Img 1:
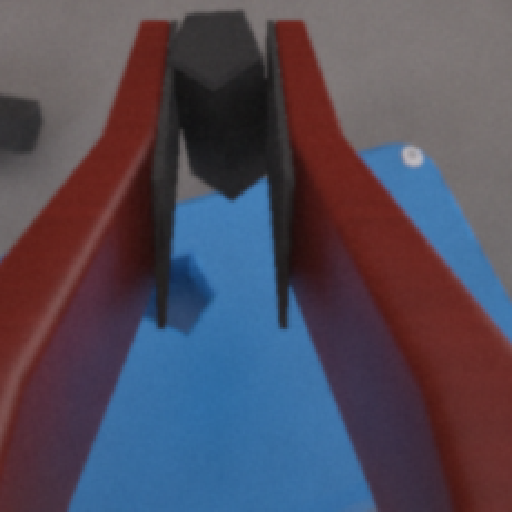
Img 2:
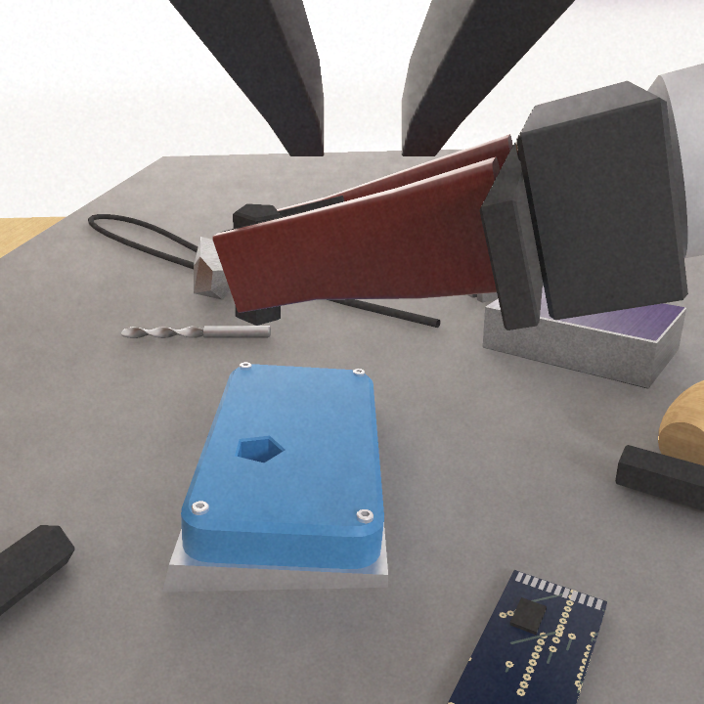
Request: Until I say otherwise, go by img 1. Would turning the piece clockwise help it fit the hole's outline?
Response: No.
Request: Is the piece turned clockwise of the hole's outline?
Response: Yes.
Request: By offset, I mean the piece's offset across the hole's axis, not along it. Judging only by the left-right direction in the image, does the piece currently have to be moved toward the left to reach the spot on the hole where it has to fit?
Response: Yes
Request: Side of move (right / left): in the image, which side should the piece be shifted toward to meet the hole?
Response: Left
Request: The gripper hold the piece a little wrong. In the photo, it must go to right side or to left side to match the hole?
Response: Left side
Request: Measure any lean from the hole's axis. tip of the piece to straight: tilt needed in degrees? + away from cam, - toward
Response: -2°
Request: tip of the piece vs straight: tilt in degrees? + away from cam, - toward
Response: +2°
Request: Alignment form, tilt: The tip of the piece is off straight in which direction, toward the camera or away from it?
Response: The tip is off straight by 2° away from the camera.
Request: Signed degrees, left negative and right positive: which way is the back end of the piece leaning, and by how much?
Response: -6°
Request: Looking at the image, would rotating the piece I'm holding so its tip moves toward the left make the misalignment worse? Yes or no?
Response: No
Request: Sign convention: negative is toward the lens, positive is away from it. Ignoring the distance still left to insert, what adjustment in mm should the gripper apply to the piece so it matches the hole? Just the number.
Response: -4.4
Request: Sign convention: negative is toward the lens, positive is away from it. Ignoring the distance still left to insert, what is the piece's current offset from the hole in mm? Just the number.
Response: 4.4
